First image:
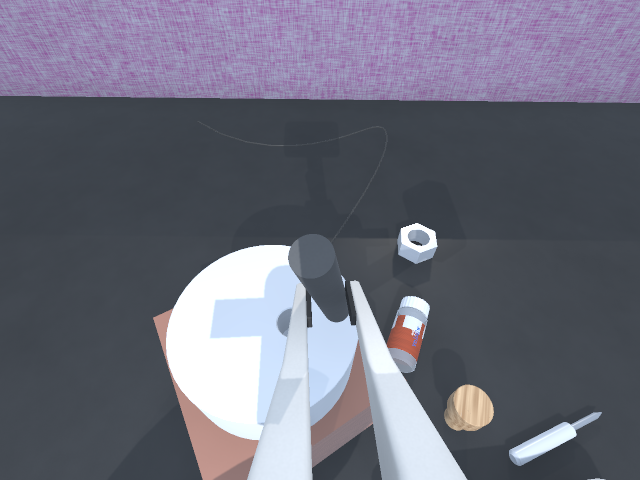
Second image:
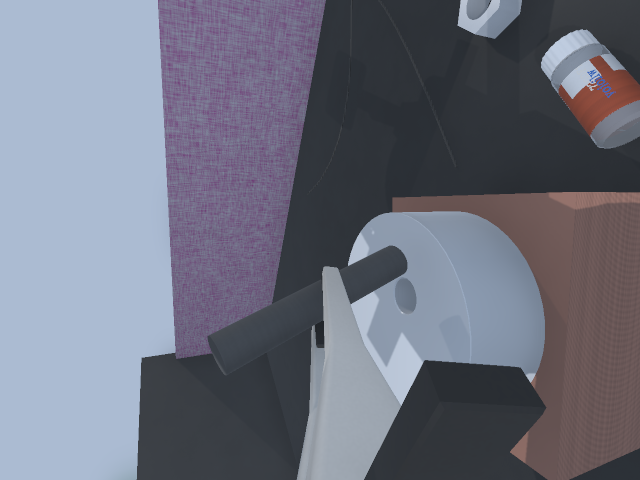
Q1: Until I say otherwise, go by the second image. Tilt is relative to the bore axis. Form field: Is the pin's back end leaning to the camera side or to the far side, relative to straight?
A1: The back end leans 7° to the camera side.

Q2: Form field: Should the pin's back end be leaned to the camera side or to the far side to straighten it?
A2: The back end should be leaned 7° to the far side.

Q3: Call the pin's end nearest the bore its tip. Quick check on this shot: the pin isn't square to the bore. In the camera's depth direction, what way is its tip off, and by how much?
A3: Away from the camera, 7°

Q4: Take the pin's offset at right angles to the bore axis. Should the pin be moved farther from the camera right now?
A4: Yes

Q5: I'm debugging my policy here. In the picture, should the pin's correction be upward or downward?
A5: Downward

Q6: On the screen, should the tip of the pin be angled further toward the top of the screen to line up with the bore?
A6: No

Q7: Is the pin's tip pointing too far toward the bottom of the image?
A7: No
